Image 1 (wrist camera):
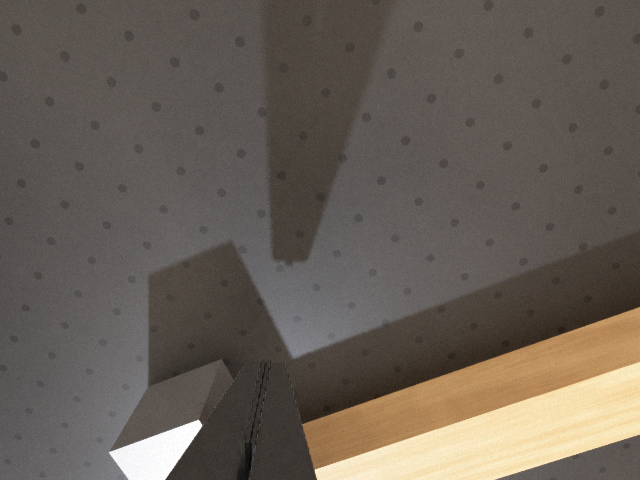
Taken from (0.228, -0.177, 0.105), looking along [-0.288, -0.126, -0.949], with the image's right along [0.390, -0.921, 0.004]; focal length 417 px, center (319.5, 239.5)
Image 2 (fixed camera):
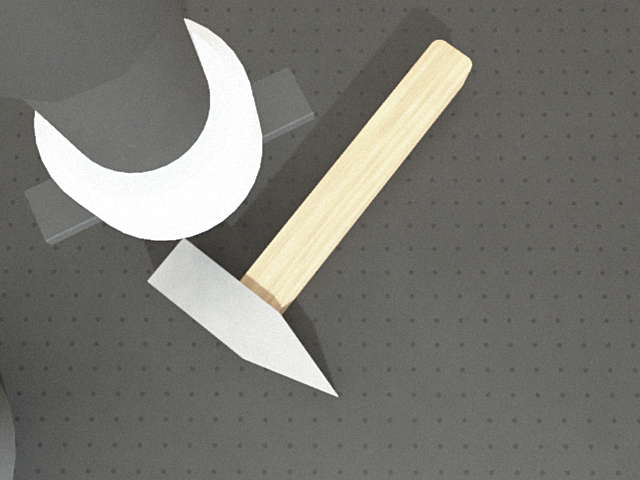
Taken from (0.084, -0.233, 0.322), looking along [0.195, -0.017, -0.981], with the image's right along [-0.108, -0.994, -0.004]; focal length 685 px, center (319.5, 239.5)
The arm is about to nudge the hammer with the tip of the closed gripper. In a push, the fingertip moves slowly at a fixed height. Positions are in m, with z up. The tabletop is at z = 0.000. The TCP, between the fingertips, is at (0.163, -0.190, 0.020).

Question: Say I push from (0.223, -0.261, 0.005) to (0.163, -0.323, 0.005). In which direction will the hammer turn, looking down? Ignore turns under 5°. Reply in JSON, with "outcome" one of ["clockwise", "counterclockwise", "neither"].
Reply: {"outcome": "clockwise"}
